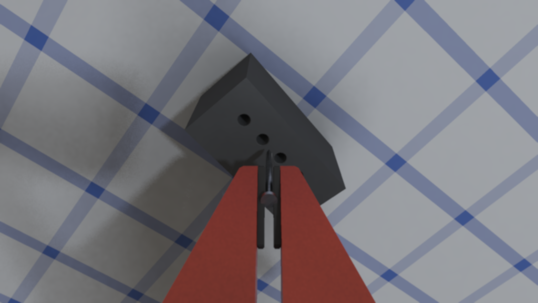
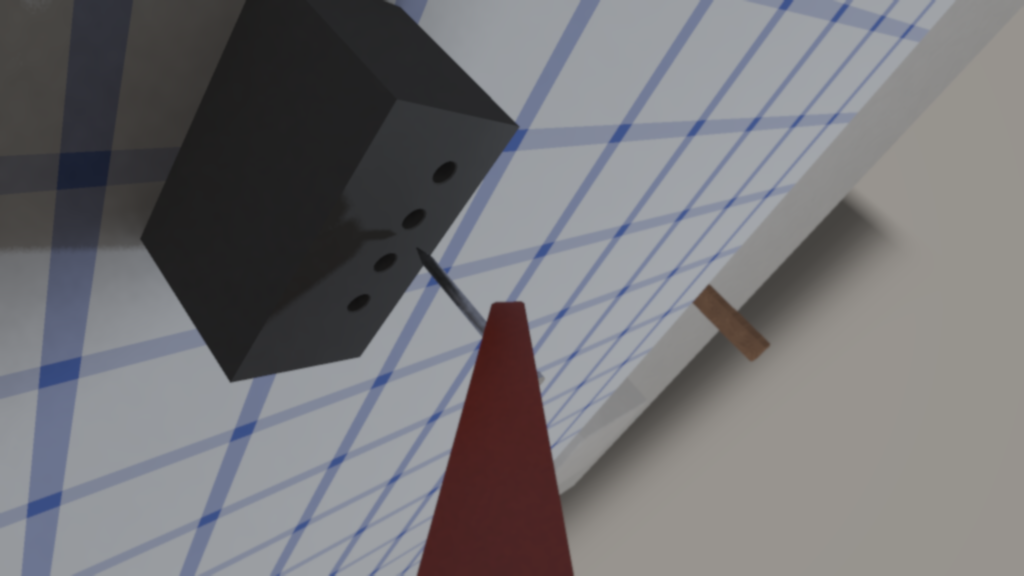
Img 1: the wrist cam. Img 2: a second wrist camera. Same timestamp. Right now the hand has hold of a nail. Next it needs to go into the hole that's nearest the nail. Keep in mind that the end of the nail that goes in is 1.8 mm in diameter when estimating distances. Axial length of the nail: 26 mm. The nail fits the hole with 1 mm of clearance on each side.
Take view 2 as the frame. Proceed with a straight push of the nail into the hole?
No. Shift the nail 2.2 mm right and 1.6 mm to the near side. Then guide it straight in.
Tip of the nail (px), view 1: (269, 149)
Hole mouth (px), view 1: (262, 139)
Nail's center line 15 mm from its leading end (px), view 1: (269, 176)
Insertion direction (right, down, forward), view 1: [0.00, -0.47, 0.88]
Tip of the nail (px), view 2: (416, 247)
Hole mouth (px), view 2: (413, 219)
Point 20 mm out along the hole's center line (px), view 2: (500, 322)
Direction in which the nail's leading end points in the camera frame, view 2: [-0.61, -0.70, 0.36]
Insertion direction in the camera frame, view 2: [-0.61, -0.70, 0.36]
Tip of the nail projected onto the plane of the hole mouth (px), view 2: (405, 234)
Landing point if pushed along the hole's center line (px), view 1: (269, 145)
